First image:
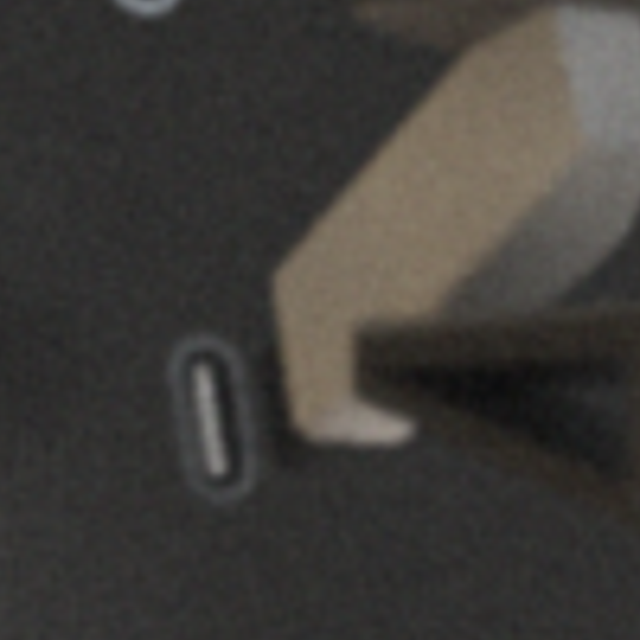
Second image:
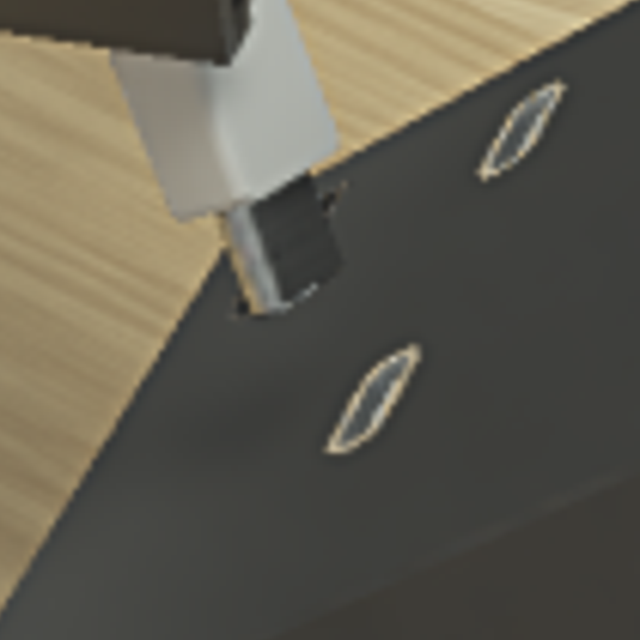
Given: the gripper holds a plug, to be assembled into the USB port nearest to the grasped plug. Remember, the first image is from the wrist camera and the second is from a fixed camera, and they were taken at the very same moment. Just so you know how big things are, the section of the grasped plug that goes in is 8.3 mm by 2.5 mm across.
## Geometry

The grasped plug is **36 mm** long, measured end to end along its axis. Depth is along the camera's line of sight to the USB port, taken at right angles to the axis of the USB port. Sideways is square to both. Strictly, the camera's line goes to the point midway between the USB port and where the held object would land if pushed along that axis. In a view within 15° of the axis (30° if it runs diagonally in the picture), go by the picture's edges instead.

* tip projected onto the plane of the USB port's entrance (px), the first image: [241, 432]
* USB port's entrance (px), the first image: [213, 418]
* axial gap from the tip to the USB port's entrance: 9 mm
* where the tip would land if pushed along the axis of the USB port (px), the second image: [389, 400]
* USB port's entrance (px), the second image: [373, 401]

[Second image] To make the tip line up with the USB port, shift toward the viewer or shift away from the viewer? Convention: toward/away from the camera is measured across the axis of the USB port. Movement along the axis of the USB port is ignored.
away

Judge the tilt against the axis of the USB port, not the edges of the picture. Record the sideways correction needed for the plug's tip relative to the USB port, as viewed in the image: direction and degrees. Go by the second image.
Right, 18°

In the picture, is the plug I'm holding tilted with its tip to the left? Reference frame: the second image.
Yes
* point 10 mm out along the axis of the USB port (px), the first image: [258, 393]
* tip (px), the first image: [283, 410]
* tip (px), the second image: [300, 292]
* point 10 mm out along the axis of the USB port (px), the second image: [275, 281]

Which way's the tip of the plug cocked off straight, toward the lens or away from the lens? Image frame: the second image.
Toward

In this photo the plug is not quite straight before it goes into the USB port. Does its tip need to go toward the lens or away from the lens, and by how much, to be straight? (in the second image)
Away from the lens, 6°

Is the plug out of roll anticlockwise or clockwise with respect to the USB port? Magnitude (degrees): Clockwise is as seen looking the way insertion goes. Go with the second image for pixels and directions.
clockwise, 7°

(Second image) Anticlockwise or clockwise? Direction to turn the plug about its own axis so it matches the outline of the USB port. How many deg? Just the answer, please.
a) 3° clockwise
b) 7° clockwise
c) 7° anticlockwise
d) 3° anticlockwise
c
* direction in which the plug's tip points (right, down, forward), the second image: [0.38, 0.88, 0.28]
